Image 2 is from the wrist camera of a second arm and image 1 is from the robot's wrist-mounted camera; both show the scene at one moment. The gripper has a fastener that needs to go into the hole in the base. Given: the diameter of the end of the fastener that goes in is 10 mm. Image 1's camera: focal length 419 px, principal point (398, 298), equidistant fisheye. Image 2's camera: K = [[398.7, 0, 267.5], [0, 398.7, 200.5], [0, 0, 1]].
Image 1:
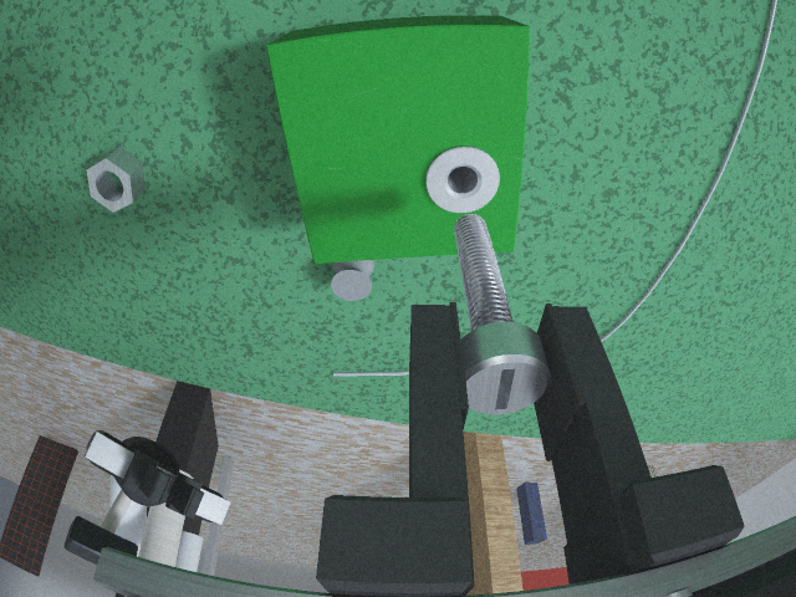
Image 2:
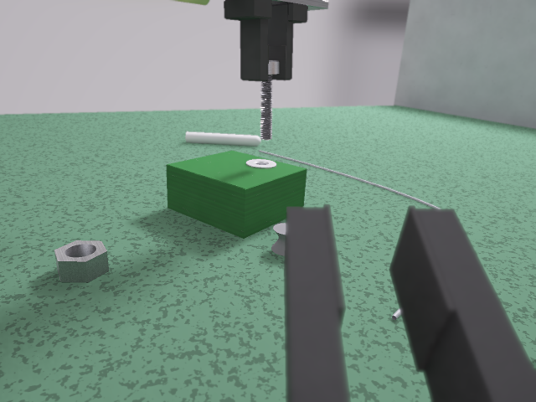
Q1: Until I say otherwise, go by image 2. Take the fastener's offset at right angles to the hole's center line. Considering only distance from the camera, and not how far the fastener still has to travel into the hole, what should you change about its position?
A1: Move it farther from the camera

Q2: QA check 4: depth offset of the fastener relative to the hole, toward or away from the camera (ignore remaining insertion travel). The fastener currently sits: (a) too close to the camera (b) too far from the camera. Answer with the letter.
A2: a

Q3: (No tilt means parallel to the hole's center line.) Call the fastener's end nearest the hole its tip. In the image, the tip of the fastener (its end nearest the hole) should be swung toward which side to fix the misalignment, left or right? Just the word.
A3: left

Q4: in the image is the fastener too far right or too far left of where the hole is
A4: too far right

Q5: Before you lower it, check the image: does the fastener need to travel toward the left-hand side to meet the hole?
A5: Yes
